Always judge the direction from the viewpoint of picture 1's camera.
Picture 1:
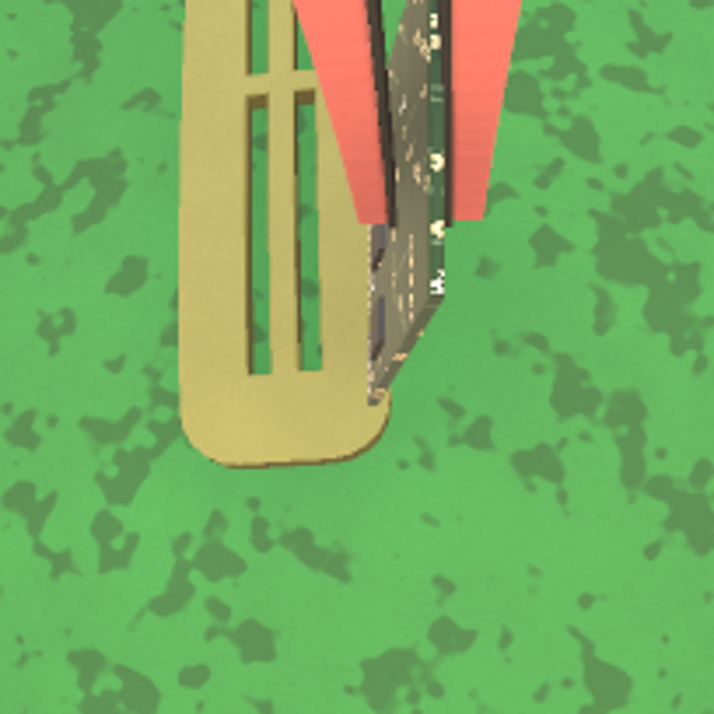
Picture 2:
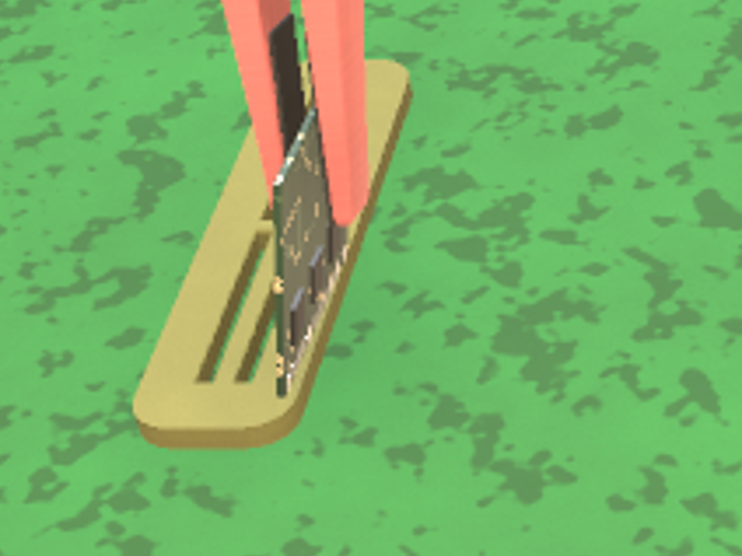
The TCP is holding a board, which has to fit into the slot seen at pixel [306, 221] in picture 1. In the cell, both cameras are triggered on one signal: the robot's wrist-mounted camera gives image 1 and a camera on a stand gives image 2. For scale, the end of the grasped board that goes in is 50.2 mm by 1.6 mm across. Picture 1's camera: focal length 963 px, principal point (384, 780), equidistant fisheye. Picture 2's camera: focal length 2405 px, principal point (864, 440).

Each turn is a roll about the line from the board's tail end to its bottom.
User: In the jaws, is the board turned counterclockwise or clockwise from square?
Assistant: clockwise
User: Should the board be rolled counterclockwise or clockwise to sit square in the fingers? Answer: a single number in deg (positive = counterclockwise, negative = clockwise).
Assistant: 3
